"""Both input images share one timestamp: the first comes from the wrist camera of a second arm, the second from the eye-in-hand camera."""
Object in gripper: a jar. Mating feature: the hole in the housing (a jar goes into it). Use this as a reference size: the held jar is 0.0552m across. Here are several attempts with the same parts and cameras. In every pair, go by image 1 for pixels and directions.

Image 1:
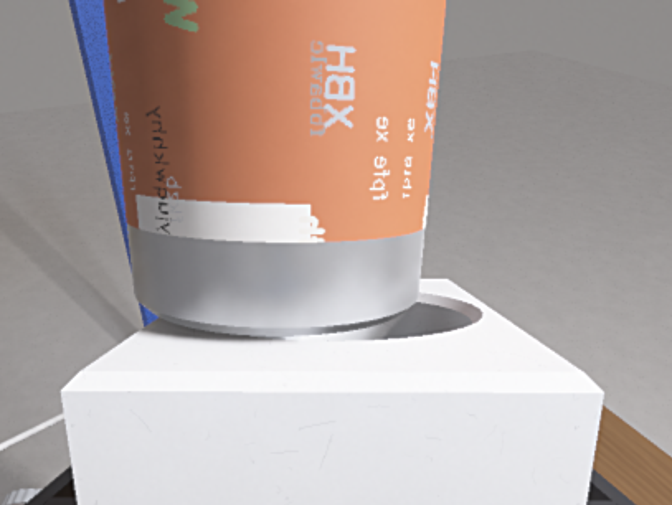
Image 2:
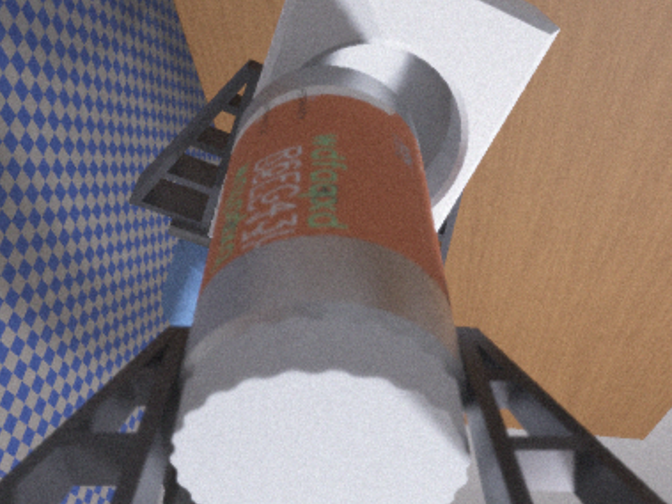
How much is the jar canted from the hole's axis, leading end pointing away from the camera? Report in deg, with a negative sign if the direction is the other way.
5

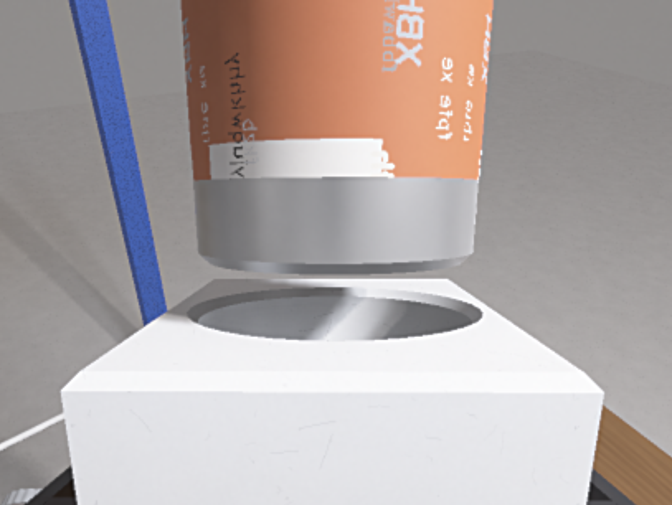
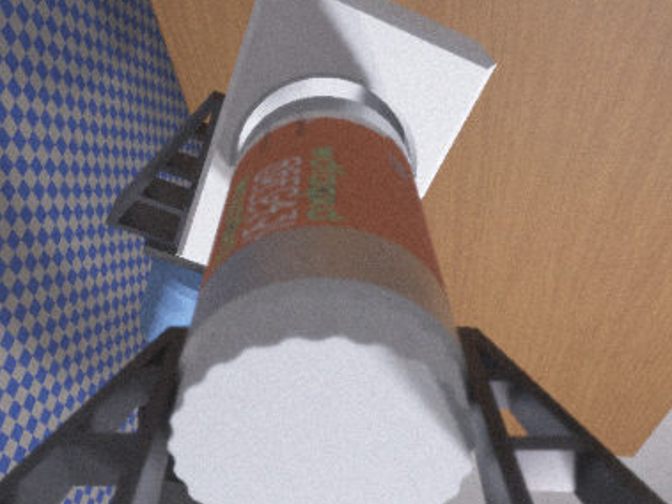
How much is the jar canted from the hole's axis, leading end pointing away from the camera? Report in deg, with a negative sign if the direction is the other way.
0
